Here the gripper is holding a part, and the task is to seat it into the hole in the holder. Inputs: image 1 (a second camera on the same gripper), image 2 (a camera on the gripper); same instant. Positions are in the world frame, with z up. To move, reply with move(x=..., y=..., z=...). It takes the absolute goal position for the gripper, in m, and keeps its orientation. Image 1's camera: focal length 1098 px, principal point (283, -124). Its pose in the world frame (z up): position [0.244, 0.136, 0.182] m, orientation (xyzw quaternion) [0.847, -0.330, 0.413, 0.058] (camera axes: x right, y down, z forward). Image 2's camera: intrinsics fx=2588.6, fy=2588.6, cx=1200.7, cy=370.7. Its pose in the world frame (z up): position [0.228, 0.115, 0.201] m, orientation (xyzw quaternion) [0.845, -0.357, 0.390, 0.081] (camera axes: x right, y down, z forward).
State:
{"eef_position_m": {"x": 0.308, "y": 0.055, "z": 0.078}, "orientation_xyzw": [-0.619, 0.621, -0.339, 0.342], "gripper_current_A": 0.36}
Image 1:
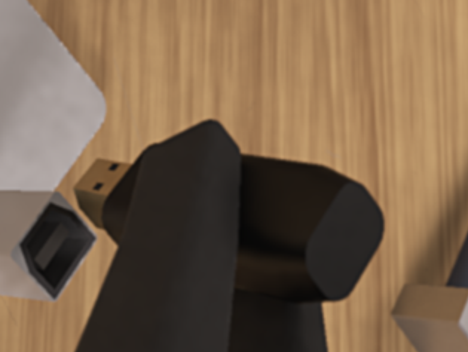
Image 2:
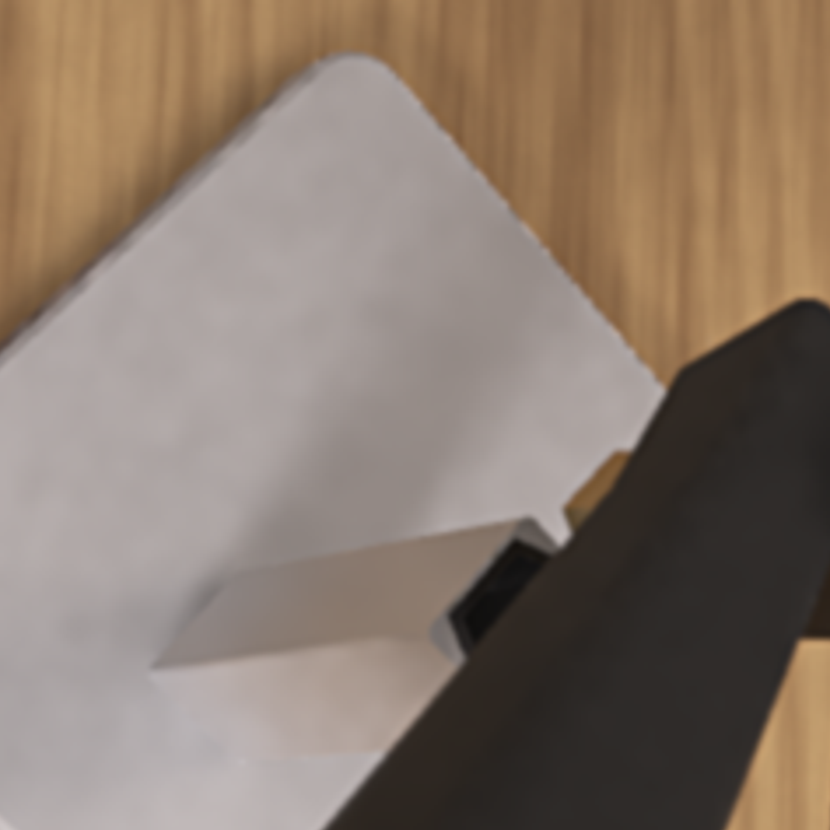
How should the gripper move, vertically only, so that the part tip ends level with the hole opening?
move(x=0.308, y=0.055, z=0.076)
